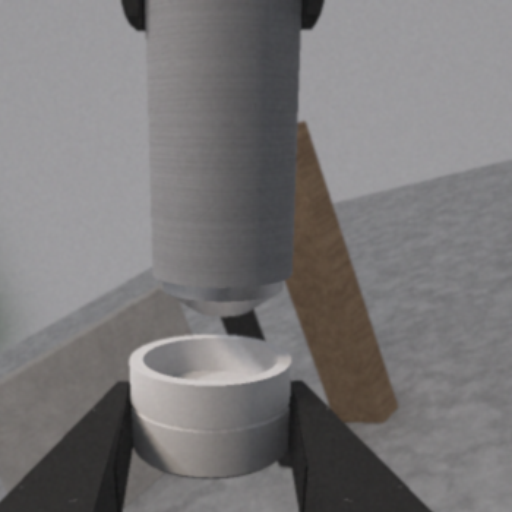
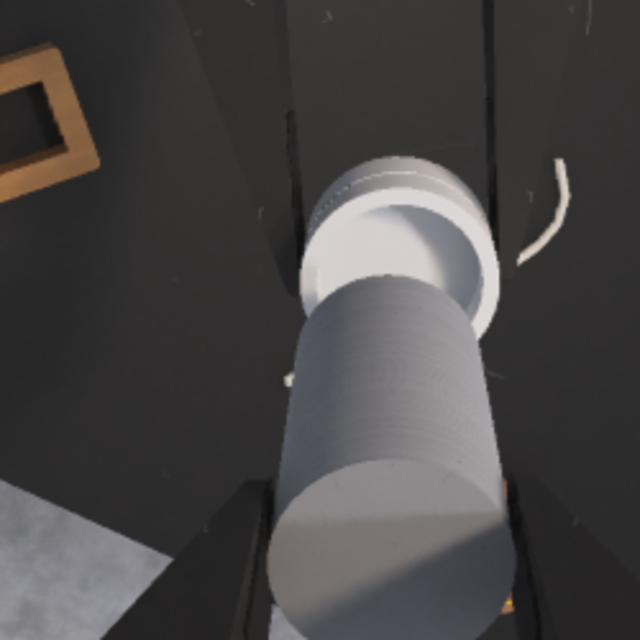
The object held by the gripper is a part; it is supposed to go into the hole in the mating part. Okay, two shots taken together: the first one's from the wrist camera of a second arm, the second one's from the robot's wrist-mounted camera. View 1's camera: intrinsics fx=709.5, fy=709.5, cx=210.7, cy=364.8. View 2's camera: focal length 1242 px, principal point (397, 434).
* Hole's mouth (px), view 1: (210, 357)
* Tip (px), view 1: (222, 309)
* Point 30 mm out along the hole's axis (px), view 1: (210, 237)
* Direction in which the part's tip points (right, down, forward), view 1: [0.00, 0.95, 0.32]
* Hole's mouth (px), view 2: (400, 285)
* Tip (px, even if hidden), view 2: (387, 340)
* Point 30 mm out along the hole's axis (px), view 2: (402, 345)
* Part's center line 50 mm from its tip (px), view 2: (389, 463)
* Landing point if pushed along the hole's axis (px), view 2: (387, 320)
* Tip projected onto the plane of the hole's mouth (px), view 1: (222, 348)

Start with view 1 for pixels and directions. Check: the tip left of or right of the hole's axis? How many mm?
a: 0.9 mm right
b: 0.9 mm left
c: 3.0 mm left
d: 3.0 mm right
d

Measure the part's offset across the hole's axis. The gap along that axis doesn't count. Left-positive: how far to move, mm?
3.0 mm

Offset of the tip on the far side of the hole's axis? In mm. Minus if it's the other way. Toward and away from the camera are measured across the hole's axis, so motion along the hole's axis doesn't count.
7.5

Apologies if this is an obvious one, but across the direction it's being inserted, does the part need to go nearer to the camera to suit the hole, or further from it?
nearer

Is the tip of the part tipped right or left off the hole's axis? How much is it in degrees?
0 degrees

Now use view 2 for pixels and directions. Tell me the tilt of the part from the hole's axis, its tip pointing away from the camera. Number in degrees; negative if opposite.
0

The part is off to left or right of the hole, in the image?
Left

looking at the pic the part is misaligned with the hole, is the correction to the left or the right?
to the right

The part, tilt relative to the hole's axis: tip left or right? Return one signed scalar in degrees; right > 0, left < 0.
0
